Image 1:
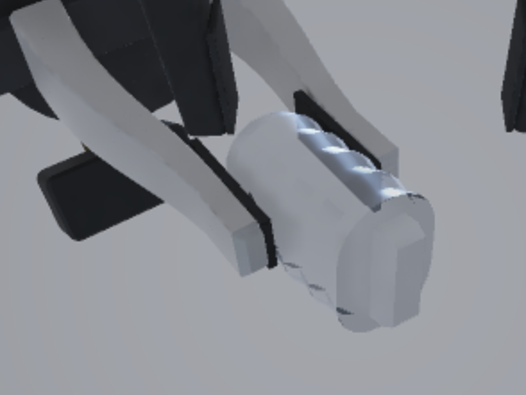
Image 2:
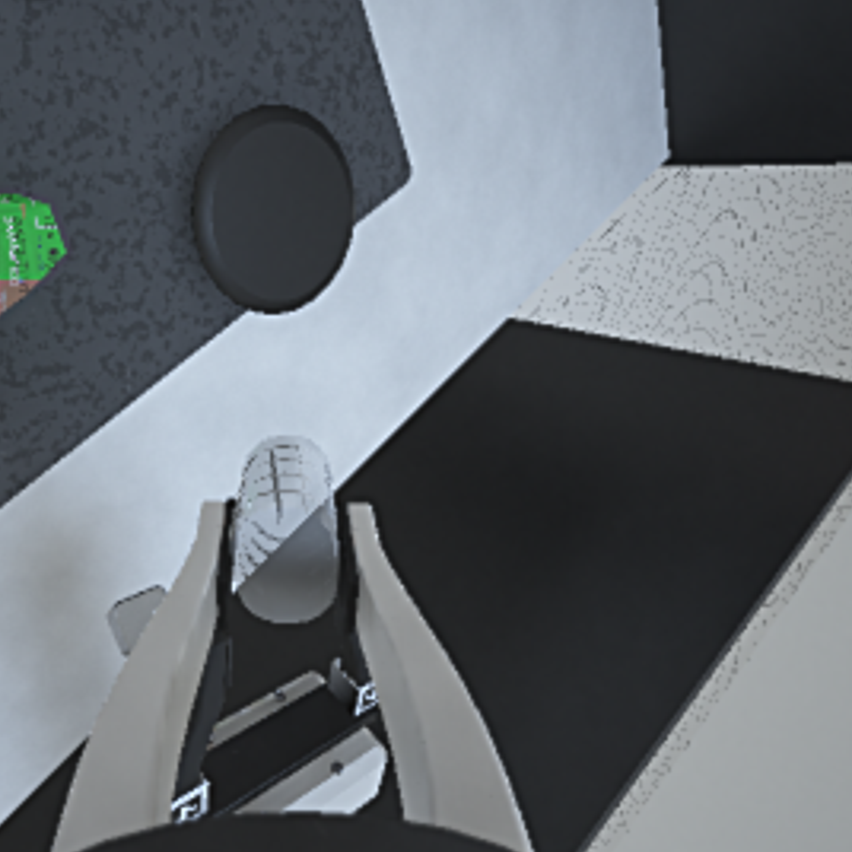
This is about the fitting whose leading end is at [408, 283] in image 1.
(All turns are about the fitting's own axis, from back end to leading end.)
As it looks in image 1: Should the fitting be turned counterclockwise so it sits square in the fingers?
Yes
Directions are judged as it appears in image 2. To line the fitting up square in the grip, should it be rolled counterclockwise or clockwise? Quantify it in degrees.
9 degrees clockwise
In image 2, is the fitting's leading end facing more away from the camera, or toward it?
Away
